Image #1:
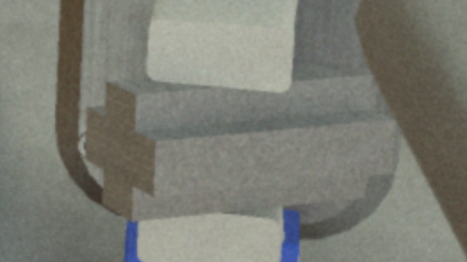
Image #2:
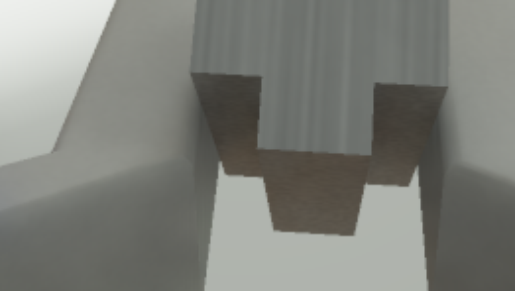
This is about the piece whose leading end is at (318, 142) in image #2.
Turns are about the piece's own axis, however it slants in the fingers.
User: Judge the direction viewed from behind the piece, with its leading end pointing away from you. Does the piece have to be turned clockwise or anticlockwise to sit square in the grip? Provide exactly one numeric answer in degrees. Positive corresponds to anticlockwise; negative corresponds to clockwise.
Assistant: 2.0
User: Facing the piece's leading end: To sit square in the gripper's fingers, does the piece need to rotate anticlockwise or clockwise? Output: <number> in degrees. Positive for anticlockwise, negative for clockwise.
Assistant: -2.0
